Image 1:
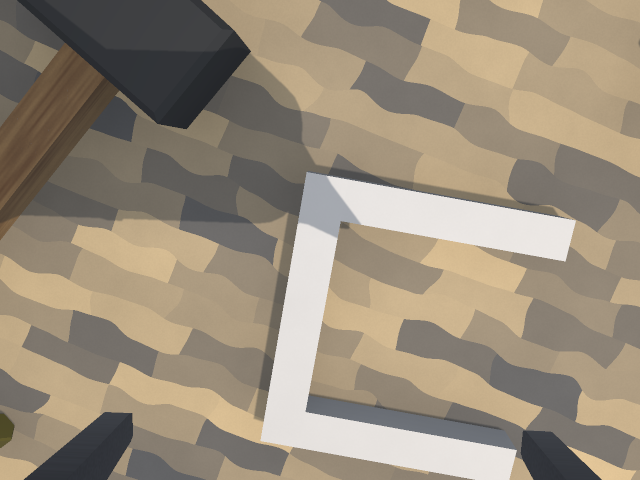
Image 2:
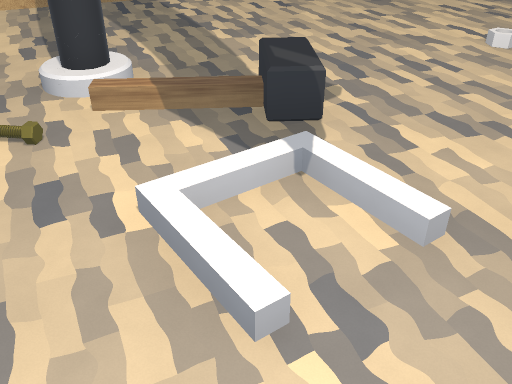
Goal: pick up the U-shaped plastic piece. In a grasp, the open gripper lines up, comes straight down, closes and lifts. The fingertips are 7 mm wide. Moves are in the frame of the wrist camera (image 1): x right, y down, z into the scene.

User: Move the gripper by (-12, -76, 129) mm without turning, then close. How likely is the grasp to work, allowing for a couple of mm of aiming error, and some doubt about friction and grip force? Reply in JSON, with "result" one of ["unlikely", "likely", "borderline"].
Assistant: {"result": "unlikely"}

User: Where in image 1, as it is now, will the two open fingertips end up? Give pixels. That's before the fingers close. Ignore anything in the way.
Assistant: (202, 169) and (391, 175)

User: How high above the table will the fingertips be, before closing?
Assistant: 7 mm

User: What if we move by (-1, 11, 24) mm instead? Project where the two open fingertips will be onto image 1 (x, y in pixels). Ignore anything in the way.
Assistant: (160, 433) and (485, 448)

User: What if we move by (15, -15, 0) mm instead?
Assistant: (198, 360) and (588, 376)

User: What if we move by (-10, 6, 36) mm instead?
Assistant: (141, 402) and (440, 415)

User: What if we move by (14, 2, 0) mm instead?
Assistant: (191, 431) and (581, 449)

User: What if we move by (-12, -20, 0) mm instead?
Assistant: (80, 336) and (468, 352)
